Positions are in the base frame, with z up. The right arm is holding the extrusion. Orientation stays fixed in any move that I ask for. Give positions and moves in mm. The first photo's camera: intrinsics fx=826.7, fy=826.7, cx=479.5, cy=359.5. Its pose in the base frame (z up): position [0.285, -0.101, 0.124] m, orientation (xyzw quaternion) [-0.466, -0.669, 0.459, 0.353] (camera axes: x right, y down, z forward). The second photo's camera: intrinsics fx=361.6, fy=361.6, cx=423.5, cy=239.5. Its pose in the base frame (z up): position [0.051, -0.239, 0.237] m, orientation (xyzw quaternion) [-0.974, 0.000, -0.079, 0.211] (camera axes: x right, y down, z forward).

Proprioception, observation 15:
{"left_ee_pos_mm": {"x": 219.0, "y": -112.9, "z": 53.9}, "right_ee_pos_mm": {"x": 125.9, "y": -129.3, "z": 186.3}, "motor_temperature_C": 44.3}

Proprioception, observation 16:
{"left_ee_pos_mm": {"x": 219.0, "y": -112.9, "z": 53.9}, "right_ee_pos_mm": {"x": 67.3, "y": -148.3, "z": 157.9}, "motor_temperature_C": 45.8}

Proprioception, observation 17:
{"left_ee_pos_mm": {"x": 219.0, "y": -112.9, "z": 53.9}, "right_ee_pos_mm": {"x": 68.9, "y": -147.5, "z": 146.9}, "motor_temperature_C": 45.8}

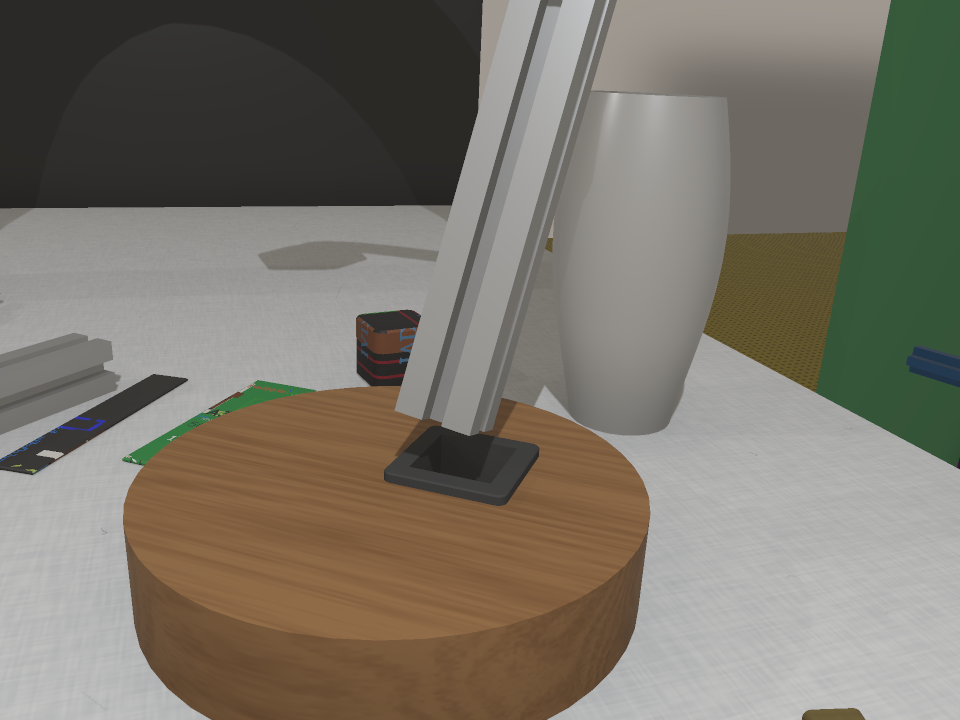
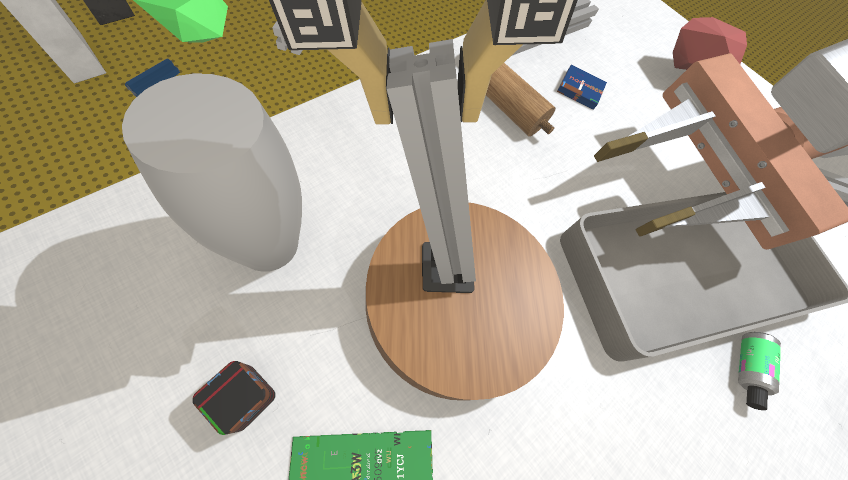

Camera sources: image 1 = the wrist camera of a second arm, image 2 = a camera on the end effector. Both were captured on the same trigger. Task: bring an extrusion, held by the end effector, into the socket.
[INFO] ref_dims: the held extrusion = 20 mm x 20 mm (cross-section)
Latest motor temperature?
45.8 C
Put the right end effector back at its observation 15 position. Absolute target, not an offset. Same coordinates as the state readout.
{"x": 125.9, "y": -129.3, "z": 186.3}
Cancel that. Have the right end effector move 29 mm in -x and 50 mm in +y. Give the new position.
{"x": 39.9, "y": -97.5, "z": 146.9}
